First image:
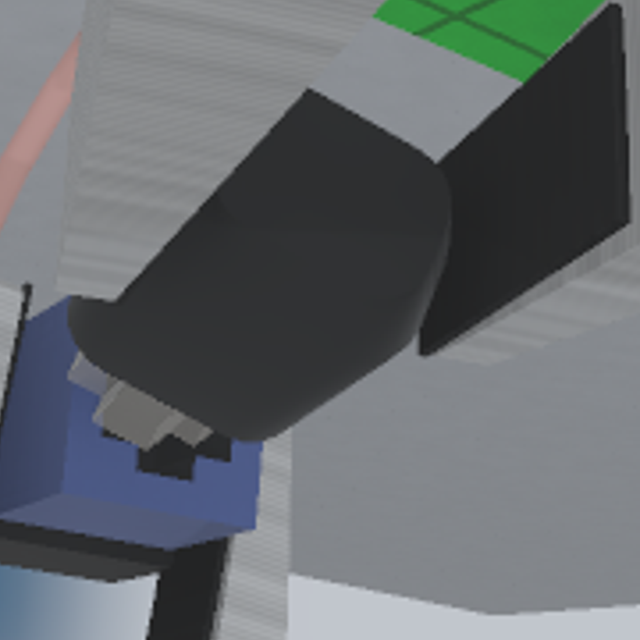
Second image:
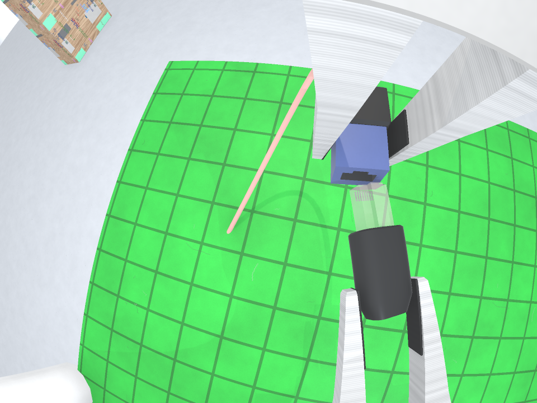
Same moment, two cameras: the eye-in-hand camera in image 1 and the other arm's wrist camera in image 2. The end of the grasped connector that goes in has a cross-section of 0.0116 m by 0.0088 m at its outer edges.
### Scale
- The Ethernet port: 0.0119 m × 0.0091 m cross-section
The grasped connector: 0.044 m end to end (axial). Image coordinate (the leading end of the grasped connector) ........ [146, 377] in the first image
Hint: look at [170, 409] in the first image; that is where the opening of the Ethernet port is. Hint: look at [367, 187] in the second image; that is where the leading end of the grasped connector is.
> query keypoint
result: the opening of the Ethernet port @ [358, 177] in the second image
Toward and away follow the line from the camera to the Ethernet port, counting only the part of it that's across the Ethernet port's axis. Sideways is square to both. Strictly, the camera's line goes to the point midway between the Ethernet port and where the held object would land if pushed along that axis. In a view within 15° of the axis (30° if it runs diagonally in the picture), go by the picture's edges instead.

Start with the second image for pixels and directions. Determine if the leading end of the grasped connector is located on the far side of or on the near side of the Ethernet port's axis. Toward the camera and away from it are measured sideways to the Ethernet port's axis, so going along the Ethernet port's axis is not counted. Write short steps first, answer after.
The second image: tip at [367, 187], Ethernet port at [358, 177]
The first image: tip at [146, 377], Ethernet port at [170, 409]
Let g be the gap along the axis, d the offset away from the second image's camera, and s the offset to the right in the second image
s ≈ 3.4 mm
In the second image it looks 3.4 mm out along the axis: 0.94 g + 0.34 d - 0.01 s = 3.4
In the first image it looks -3.1 mm across the axis (down is positive): -0.95 d - 0.31 s = -3.1
Solving: g = 2.9 mm, d = 2.2 mm
Final answer: Far side
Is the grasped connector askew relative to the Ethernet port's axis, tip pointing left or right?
Left
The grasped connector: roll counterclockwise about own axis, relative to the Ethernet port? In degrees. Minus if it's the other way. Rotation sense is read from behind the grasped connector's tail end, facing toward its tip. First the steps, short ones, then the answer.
Across its tip, its midline runs from [353, 187] to [380, 186]
Matched to the Ethernet port, that would run from [351, 189] to [383, 185]
So it's rolled about 20° clockwise
Final answer: -20
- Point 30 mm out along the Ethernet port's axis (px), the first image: [367, 330]
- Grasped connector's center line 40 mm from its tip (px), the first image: [311, 210]
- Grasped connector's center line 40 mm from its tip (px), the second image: [385, 303]
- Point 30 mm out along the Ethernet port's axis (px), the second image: [355, 266]
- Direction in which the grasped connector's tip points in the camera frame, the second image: [-0.11, -0.96, 0.25]
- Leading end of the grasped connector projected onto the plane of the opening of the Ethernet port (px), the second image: [367, 179]
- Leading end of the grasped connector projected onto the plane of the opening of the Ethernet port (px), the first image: [131, 384]
